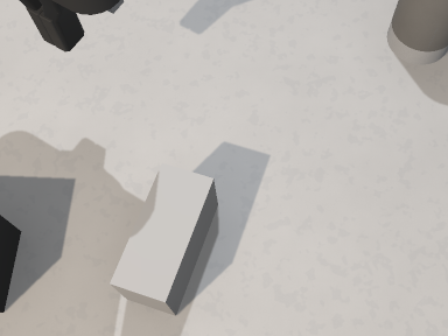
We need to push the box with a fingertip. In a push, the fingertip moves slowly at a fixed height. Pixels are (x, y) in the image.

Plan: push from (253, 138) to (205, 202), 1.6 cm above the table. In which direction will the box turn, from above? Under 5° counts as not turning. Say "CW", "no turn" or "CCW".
no turn
